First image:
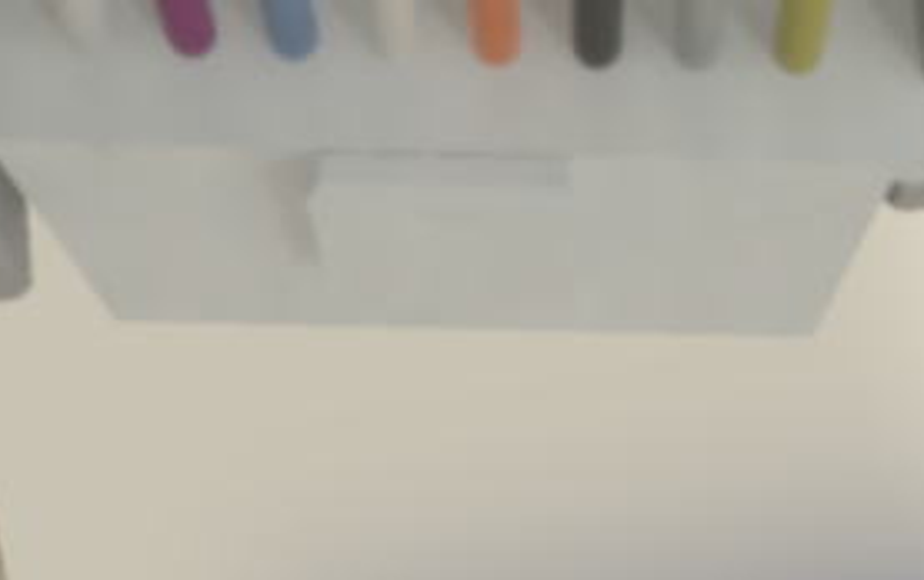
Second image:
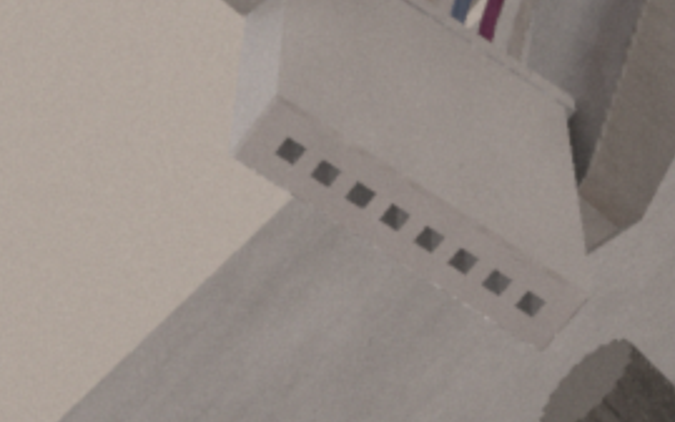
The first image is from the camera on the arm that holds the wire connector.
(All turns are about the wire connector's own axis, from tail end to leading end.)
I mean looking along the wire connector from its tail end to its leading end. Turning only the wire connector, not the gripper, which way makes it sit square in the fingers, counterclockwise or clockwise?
Counterclockwise

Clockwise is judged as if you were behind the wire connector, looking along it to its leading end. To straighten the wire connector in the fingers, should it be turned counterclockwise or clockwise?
Counterclockwise
